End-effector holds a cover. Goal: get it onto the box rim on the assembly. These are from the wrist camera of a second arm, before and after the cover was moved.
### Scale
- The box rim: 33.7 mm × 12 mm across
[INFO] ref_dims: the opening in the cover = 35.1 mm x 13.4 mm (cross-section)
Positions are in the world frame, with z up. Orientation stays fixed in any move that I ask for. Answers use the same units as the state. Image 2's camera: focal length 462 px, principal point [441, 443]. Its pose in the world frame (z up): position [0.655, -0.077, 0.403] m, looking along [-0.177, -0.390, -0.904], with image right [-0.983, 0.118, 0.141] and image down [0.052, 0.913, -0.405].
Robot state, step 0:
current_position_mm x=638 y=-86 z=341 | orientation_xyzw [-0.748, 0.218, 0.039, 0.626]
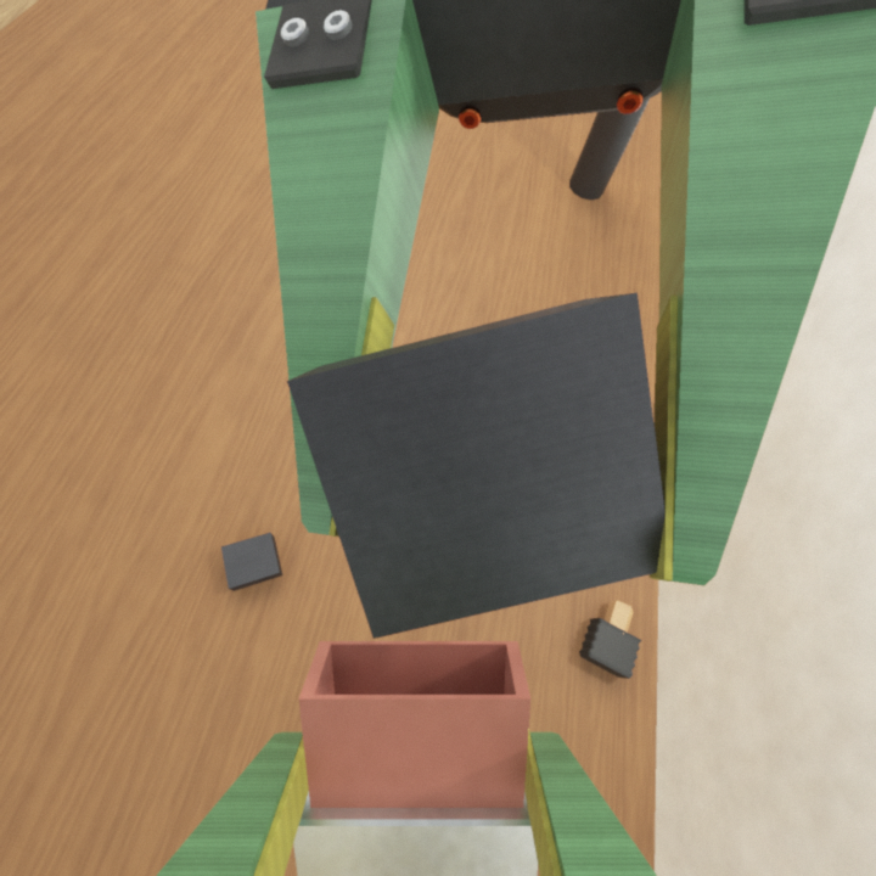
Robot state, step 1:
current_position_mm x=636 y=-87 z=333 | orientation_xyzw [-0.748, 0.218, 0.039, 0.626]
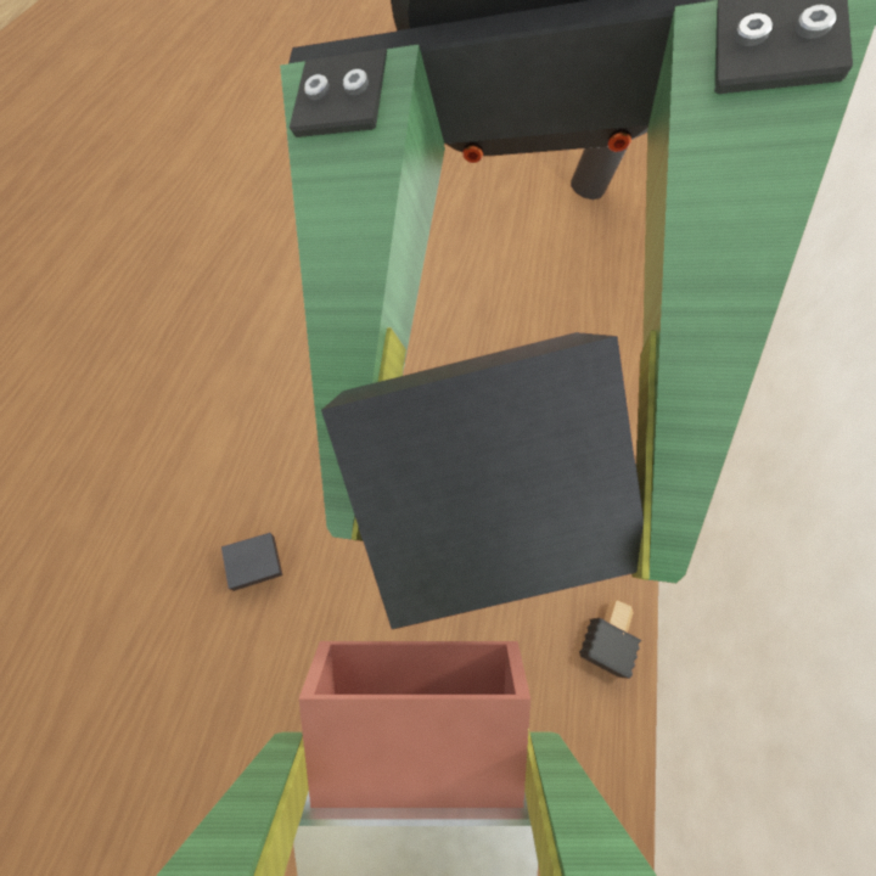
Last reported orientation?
[-0.748, 0.218, 0.039, 0.626]
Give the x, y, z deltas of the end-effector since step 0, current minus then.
x=-2 y=-1 z=-8
